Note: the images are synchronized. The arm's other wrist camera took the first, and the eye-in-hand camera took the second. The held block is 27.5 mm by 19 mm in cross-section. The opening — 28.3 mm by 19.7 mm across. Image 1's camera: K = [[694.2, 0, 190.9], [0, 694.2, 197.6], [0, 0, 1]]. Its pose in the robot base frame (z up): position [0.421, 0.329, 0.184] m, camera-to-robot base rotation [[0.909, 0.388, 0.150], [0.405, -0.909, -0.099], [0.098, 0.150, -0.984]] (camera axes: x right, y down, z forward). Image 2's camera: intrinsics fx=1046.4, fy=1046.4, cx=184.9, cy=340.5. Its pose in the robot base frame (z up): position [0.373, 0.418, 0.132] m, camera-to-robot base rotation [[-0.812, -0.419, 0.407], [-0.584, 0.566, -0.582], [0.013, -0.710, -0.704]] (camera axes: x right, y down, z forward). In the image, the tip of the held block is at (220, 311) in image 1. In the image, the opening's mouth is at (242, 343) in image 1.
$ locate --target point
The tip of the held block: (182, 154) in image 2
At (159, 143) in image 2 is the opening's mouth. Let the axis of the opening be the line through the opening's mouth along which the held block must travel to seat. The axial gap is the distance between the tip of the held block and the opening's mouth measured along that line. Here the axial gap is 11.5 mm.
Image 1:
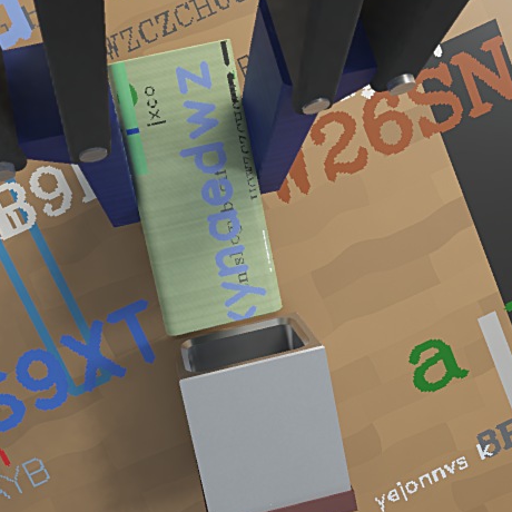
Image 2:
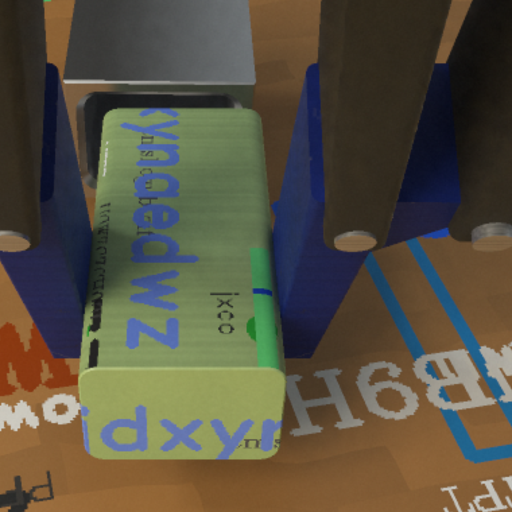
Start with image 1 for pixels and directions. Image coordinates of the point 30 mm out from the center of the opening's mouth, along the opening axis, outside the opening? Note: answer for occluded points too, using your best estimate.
(219, 228)
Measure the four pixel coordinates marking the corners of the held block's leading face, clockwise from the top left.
(161, 312), (267, 287), (284, 309), (167, 338)
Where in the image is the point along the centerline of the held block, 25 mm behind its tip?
(199, 211)
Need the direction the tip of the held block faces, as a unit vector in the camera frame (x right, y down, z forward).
[0.20, 0.96, 0.17]
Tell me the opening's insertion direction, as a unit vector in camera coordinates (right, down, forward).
[0.20, 0.96, 0.17]
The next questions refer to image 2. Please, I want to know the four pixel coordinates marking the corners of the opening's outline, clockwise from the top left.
(82, 97), (236, 99), (231, 186), (87, 185)
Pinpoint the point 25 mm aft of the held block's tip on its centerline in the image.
(182, 243)
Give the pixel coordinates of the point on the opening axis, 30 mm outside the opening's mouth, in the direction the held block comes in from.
(157, 244)
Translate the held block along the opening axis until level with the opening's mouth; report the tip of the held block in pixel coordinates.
(182, 118)
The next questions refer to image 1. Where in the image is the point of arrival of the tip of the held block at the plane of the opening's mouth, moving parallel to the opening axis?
(229, 355)
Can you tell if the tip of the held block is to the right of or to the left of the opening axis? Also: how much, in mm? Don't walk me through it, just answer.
left, 3.8 mm
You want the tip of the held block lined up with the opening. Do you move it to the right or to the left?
right
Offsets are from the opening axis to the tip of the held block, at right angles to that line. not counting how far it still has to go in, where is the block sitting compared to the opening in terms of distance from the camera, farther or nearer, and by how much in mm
nearer, 6.0 mm
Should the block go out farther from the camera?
Yes
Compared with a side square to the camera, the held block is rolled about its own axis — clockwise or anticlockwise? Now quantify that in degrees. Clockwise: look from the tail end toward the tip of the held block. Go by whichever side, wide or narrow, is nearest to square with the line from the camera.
anticlockwise, 5 degrees
